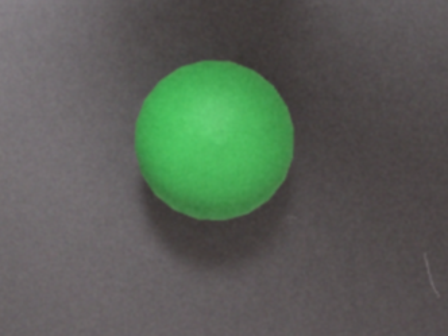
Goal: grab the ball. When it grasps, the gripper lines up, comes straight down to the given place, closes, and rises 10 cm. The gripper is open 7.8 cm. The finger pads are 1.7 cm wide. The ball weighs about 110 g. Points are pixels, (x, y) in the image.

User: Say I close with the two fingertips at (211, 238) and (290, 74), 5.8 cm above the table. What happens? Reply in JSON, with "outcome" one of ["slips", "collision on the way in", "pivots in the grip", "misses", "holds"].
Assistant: {"outcome": "slips"}
